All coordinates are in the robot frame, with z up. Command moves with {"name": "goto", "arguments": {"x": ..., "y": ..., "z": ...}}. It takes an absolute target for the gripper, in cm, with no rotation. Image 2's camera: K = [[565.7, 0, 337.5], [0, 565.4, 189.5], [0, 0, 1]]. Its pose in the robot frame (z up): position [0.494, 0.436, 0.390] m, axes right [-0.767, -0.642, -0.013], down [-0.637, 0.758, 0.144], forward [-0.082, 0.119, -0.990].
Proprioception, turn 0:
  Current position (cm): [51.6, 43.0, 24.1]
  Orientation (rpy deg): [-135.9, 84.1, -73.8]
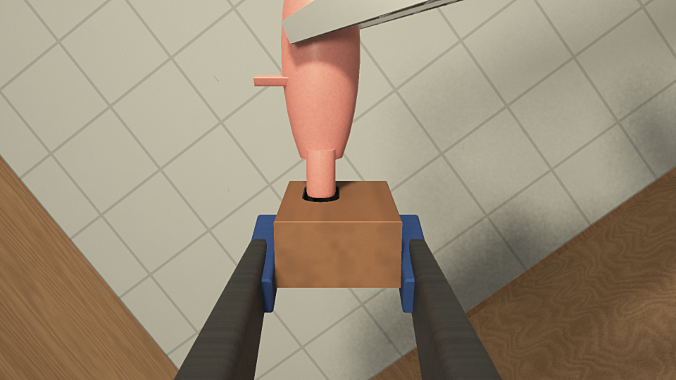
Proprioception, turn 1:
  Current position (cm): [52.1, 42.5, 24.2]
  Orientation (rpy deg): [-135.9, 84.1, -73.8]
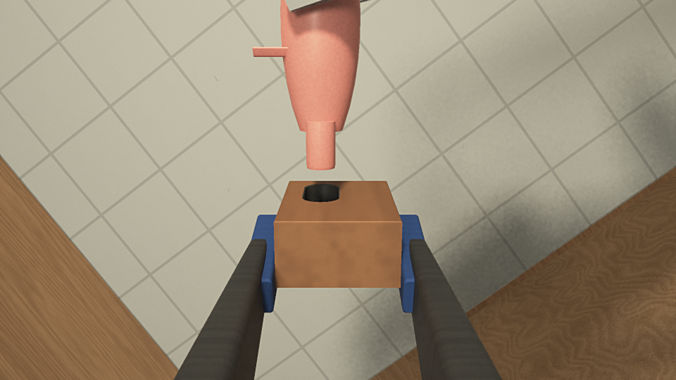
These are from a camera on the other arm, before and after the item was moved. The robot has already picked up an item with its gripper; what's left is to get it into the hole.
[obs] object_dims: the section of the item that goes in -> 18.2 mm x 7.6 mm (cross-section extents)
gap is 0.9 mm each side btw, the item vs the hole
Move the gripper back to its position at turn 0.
{"name": "goto", "arguments": {"x": 51.6, "y": 43.0, "z": 24.1}}
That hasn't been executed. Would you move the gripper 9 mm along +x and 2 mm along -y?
{"name": "goto", "arguments": {"x": 53.0, "y": 42.3, "z": 24.2}}
